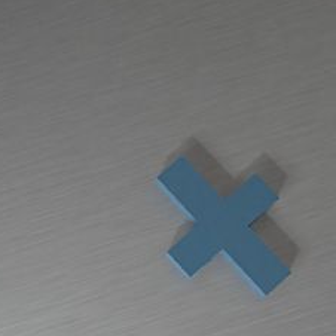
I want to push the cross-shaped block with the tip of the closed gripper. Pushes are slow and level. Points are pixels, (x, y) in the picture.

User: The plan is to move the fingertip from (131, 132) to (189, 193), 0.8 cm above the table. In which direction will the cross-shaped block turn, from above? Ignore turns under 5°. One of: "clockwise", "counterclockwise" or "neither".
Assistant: neither
